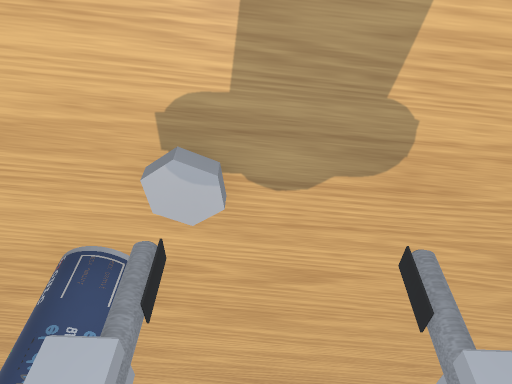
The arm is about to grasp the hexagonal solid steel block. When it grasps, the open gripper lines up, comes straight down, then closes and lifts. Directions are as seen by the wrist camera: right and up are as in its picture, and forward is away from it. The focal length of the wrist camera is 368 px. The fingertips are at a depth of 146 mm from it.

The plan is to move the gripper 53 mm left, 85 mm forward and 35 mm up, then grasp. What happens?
It's held firmly, and lifts cleanly.

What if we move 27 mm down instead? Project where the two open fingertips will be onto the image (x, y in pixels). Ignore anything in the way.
[164, 317] and [402, 324]

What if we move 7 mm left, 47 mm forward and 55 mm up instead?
[174, 129] and [353, 134]

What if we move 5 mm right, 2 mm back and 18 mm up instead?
[176, 203] and [417, 211]

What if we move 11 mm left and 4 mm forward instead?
[140, 246] and [371, 254]

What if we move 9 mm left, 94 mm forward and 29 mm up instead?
[185, 182] and [330, 186]

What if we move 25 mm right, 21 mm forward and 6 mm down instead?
[231, 255] and [440, 262]

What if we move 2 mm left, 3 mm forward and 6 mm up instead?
[161, 231] and [394, 238]
